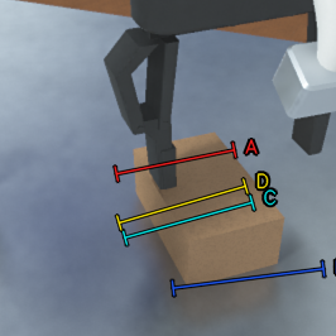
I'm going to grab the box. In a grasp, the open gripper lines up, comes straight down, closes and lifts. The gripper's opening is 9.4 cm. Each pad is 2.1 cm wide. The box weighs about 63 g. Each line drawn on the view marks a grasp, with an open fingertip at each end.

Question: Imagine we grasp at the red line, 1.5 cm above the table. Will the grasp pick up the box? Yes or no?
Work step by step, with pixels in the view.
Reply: Open fingertips: (116, 173) and (234, 150)
Way in: clear.
The fingers overlap it by 2.3 cm from their tips.
Width at the pads: 6.1 cm
Once gripped, the pads press on it head-on.
Weight: about 63 g
Center of mass: (202, 204), 5.3 cm horizontally from the middle of where it's gripped
The pads can hold that.
Answer: Yes
